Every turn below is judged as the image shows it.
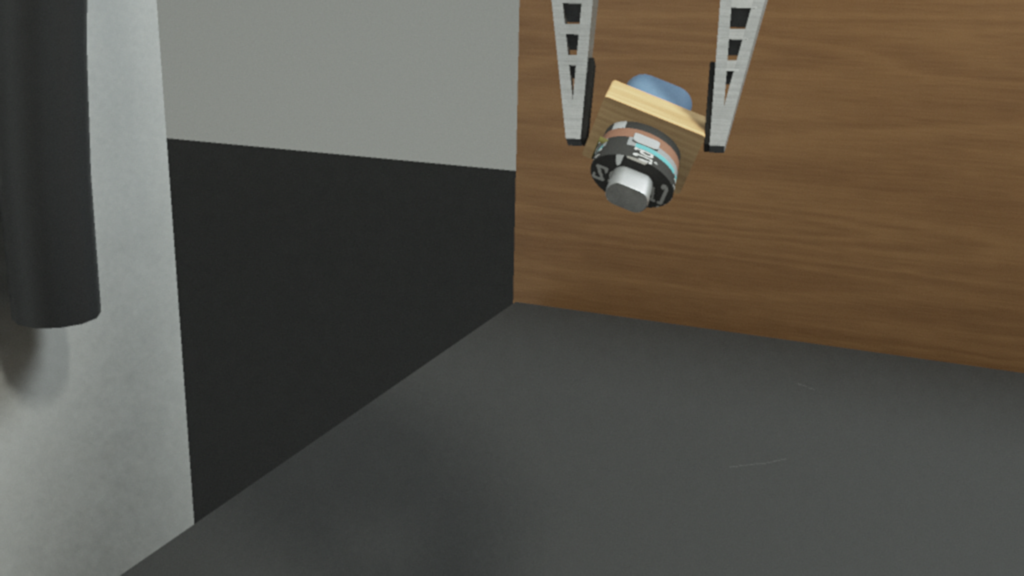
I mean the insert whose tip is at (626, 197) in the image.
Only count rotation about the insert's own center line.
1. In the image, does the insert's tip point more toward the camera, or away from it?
Toward
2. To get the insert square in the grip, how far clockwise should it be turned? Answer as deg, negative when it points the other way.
-20
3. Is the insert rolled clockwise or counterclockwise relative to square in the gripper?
Clockwise
